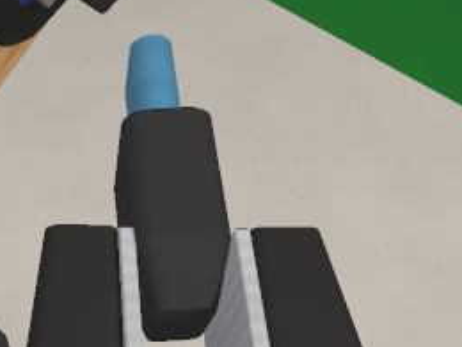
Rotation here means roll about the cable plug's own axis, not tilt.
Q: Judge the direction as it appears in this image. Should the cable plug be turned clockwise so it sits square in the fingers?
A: Yes
